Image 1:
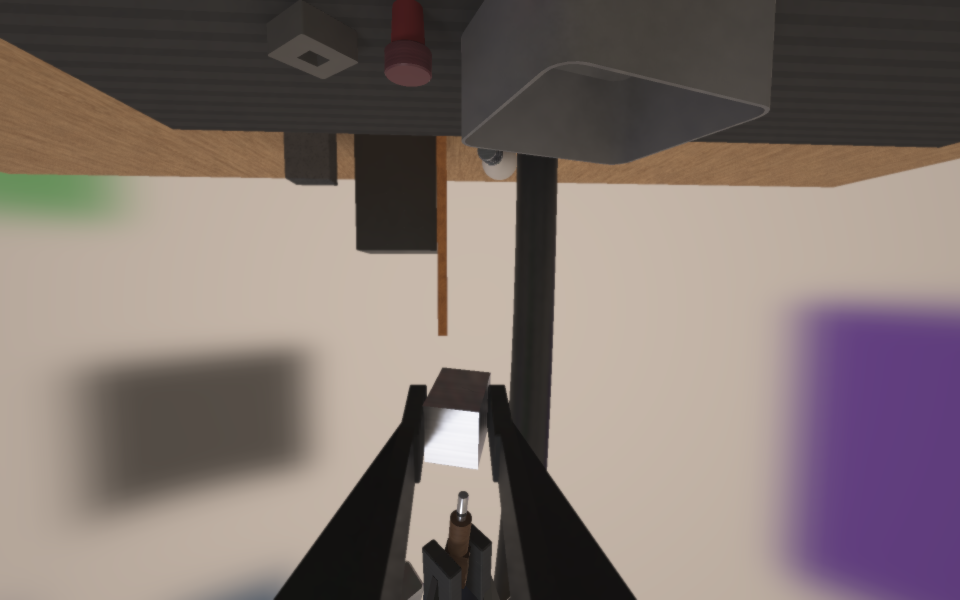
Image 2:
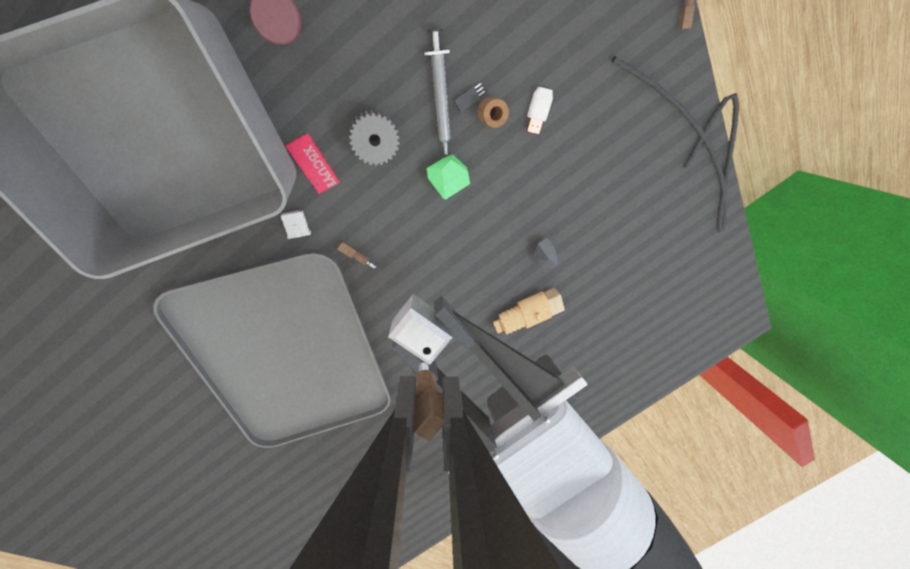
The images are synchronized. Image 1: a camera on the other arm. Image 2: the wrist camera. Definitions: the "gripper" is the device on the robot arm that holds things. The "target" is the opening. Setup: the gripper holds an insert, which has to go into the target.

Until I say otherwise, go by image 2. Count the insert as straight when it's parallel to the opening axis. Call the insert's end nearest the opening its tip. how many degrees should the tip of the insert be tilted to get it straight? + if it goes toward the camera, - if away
+2°
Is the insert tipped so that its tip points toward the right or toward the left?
Its tip points toward the left.
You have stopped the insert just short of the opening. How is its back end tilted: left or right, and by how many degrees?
Right, 4°
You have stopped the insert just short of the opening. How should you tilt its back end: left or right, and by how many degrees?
Left, 4°
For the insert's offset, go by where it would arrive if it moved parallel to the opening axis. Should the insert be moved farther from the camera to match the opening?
Yes
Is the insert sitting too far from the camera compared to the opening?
No
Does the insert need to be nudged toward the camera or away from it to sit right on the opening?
Away from it
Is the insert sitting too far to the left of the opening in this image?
Yes
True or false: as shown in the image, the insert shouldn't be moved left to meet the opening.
True
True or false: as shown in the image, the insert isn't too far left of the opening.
False
